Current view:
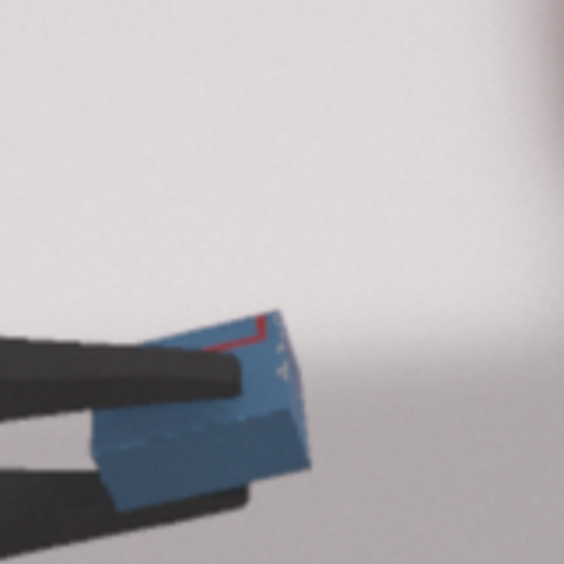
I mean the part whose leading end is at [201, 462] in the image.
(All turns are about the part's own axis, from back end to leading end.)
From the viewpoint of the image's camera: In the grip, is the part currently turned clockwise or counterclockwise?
counterclockwise
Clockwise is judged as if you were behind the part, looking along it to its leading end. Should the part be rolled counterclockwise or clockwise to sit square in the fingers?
counterclockwise
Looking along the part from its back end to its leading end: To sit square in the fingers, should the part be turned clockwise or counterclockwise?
counterclockwise
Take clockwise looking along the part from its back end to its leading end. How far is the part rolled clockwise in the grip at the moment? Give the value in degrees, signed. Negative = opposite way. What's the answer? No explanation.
+12
